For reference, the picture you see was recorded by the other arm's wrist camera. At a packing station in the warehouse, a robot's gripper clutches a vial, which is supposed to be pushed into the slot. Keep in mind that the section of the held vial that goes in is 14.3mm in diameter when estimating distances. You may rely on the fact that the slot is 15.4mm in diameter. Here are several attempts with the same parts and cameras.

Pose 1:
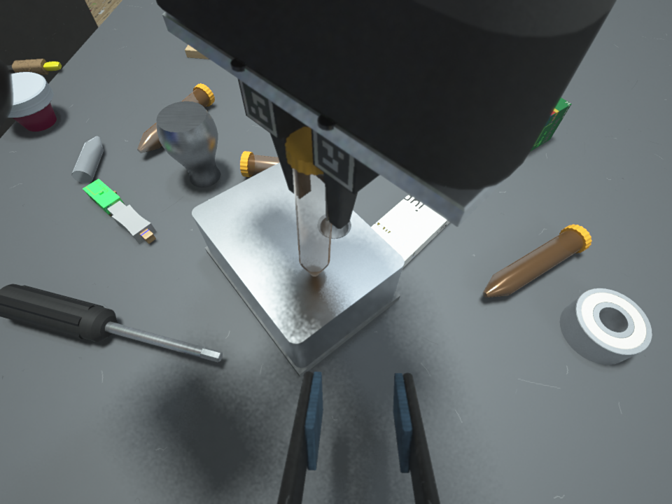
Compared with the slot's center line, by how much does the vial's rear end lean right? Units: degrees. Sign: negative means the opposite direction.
2

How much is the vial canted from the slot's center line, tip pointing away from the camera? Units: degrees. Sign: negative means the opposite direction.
-1

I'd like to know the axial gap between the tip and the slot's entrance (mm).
0 mm

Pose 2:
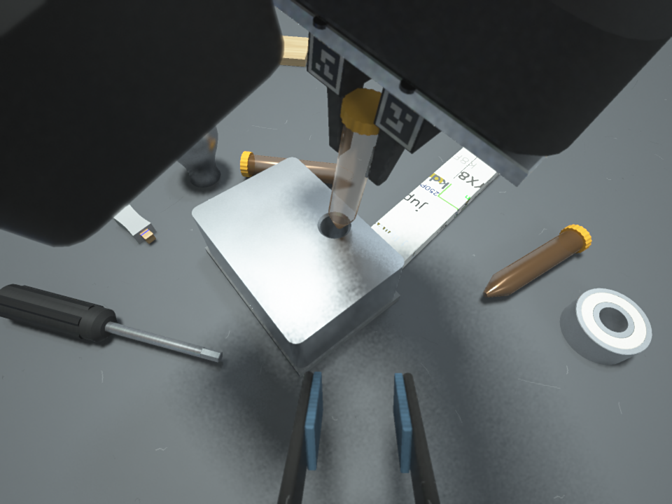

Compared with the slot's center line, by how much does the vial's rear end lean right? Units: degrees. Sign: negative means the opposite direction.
6

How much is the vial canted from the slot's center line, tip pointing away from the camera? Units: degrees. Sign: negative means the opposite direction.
5

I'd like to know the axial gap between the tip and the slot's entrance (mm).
1 mm

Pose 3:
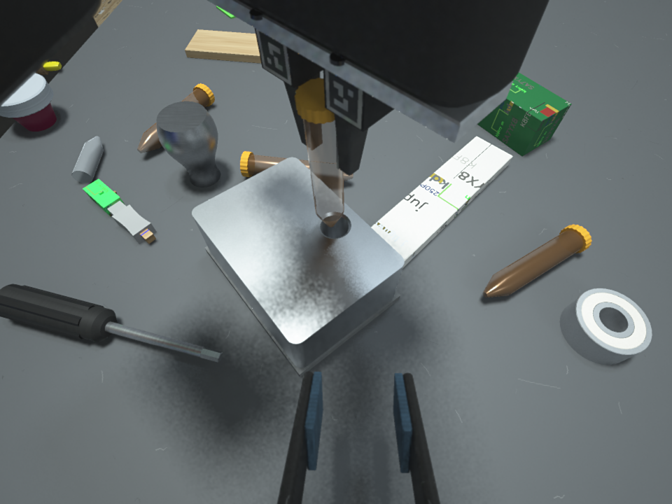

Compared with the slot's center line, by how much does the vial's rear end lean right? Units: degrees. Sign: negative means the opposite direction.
-2

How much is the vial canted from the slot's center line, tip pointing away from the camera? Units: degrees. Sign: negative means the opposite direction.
3

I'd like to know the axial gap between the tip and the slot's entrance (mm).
3 mm

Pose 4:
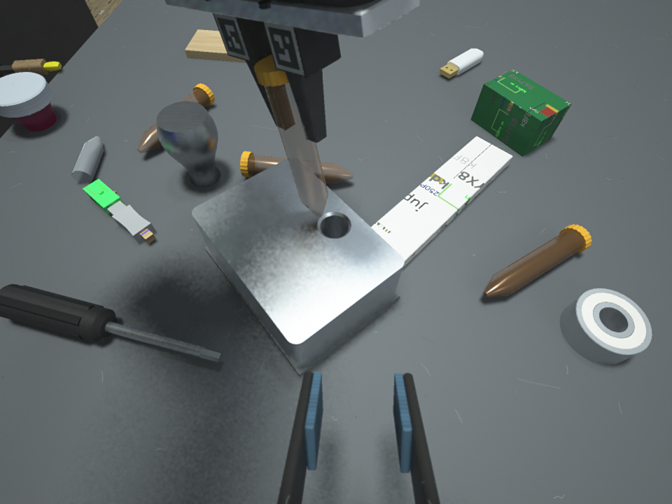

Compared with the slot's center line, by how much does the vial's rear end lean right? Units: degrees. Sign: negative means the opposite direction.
-10

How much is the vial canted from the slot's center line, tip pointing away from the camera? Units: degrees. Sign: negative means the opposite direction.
-9

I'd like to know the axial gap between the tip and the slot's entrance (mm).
4 mm

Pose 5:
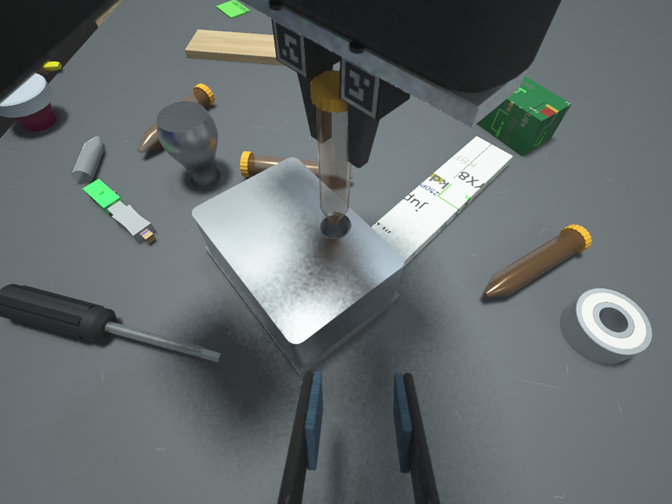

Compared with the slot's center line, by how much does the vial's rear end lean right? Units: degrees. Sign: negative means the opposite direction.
0

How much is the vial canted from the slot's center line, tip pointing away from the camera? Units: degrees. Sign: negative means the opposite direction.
0

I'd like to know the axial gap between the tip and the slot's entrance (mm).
3 mm

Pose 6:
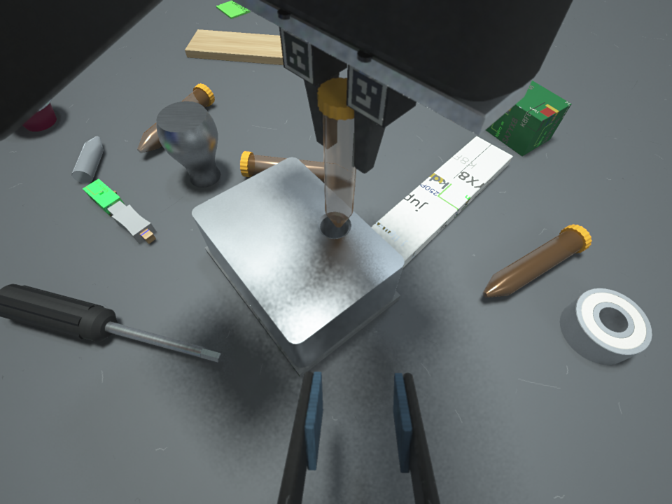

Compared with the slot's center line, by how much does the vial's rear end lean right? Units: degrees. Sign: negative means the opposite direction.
0

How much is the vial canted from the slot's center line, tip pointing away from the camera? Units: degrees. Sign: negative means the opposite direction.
0

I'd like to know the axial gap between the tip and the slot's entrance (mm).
0 mm
